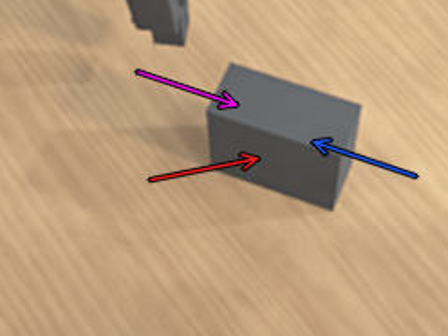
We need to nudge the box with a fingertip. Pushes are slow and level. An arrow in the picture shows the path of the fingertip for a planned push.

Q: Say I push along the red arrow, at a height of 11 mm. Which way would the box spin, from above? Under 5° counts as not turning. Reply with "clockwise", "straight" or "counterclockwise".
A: clockwise
